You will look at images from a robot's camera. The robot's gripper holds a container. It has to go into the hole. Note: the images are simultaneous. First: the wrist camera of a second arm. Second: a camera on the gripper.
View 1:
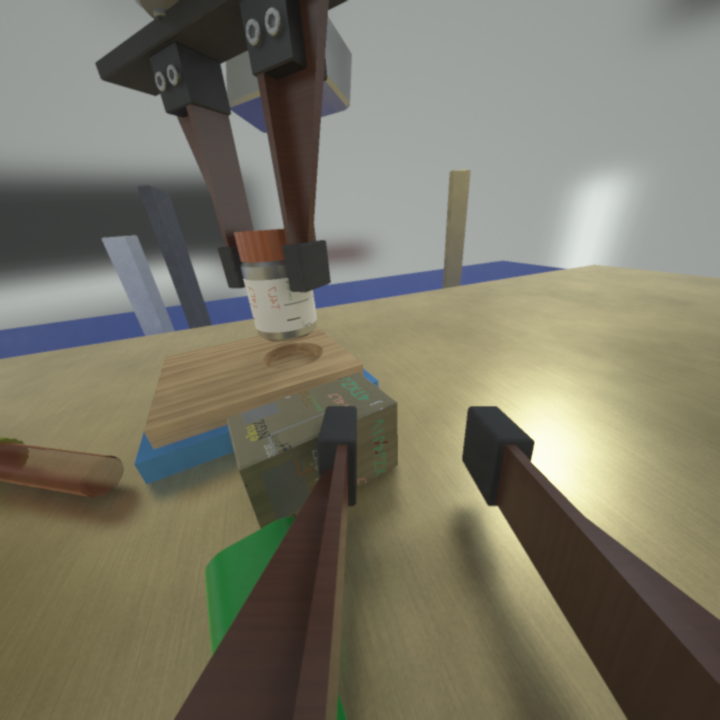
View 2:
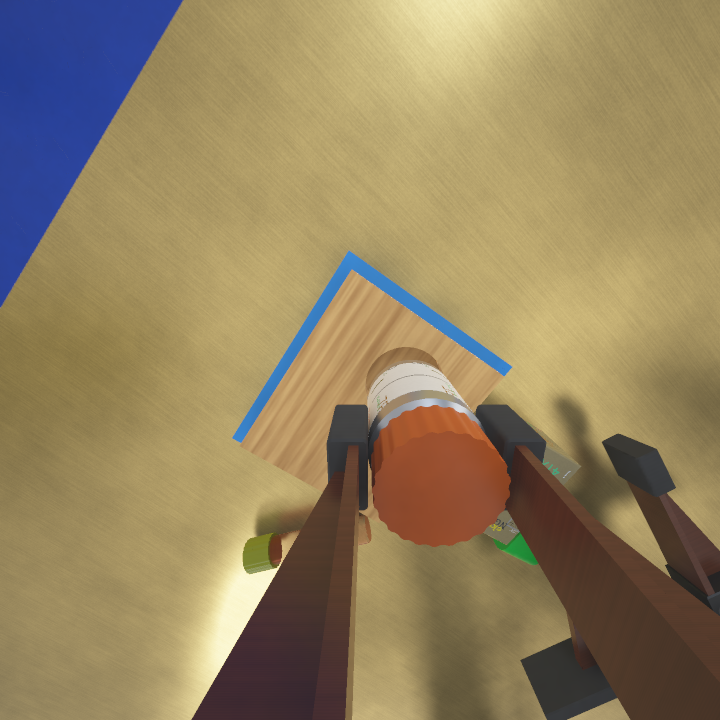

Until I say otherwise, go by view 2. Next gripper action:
It's lined up and straight, so slide it straight in.
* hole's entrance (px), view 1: (293, 354)
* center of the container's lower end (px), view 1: (288, 331)
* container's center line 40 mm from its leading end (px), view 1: (273, 251)
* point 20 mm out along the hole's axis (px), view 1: (286, 320)
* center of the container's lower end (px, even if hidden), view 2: (408, 397)
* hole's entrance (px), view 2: (404, 385)
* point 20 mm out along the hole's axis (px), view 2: (411, 405)
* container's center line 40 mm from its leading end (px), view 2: (431, 465)
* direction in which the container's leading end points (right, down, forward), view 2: [0.00, -0.27, 0.96]
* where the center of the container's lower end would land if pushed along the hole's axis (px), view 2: (404, 384)
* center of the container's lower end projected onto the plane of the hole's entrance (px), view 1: (293, 354)
